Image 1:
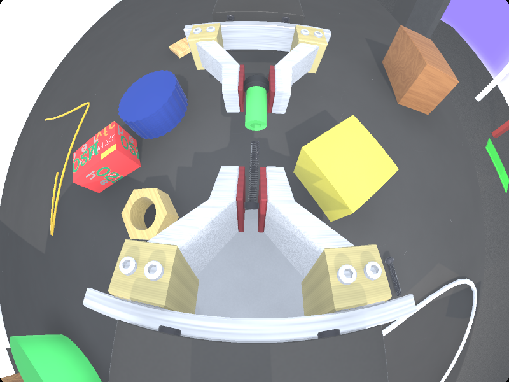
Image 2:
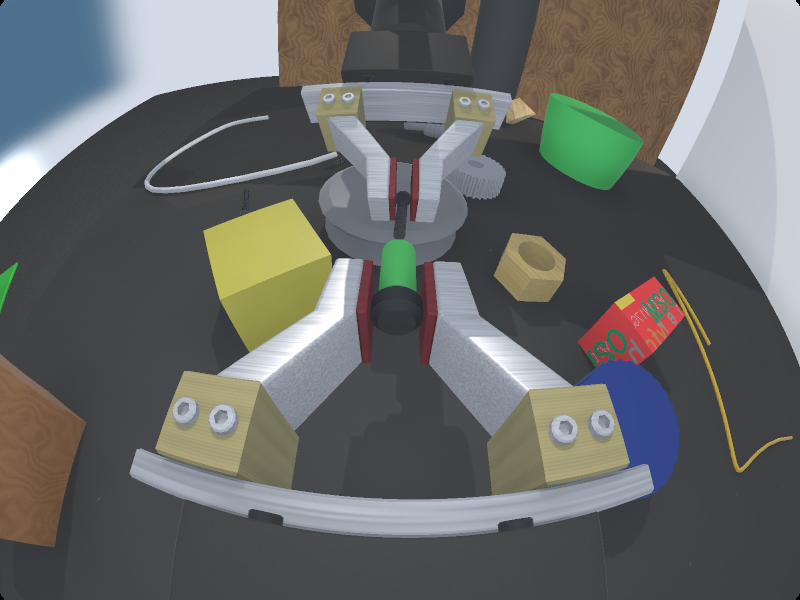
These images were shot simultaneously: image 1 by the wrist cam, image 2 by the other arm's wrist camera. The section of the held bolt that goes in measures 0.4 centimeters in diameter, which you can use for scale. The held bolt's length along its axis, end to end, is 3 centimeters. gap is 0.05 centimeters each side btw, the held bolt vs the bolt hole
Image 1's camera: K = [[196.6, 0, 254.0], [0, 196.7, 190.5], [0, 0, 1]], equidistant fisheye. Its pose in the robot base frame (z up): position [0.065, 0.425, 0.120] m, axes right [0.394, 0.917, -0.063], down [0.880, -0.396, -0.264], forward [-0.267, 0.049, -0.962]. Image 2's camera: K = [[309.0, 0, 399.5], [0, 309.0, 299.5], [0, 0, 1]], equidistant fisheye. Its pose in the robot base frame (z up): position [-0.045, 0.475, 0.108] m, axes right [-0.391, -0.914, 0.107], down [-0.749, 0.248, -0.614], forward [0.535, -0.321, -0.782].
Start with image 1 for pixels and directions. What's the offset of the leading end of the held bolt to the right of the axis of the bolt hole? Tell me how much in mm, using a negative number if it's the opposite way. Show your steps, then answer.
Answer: Tip at (255, 142), bolt hole at (255, 125)
Gap along the axis ≈ 8.7 mm
Pushed straight in, it lands at (255, 125)
Its miss has a component of 0.1 px right
Scale that way ≈ 2.17 px/mm
Offset = 0.1 / 2.17 = 0.0 mm
Answer: 0.0

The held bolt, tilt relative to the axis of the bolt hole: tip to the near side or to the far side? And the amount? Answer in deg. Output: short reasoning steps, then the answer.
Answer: If it were straight, the held bolt would be seen about 67° from end-on
It's seen about 68° from end-on
Its rear end leans 68 - 67 = 1° to the far side, so its tip points to the near side
Answer: near side, 1°

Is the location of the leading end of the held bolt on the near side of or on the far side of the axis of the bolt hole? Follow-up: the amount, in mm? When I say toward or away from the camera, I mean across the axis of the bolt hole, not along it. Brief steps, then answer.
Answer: Image 1: tip at (255, 142), bolt hole at (255, 125)
Image 2: tip at (399, 235), bolt hole at (398, 252)
Let g be the gap along the axis, d the offset away from image 1's camera, and s the offset to the right in image 1
s ≈ 0.0 mm
In image 1 it looks 7.4 mm out along the axis: 0.88 g + 0.47 d = 7.4
In image 2 it looks 5.6 mm out along the axis: 0.6 g - 0.8 d + 0.01 s = 5.6
Solving: g = 8.7 mm, d = -0.5 mm
Answer: near side, 0.5 mm

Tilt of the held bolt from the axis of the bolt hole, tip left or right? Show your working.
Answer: Tip at (255, 142)
20 mm back along its center line: (252, 186)
If it were straight, that would be at (254, 186)
The difference has a component of 1.7 px left
At about 2.37 px/mm, that's 1.7 / 2.37 = 0.7 mm
Its rear end leans asin(0.7 / 20) = 2° that way, so its tip points right
Answer: right

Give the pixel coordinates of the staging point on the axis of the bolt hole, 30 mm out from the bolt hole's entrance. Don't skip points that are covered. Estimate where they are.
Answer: (254, 189)

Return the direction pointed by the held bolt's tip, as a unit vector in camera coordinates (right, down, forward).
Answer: [0.06, -0.99, 0.13]

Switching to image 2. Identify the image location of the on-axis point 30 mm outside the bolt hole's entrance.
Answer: (400, 206)

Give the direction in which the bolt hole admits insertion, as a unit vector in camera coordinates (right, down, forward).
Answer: [-0.02, 0.71, -0.70]

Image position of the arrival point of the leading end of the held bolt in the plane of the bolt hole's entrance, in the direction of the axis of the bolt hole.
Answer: (398, 251)

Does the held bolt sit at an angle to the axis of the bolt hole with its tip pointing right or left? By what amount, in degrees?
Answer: left, 2°

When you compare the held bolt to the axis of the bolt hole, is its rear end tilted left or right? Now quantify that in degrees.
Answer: right, 2°
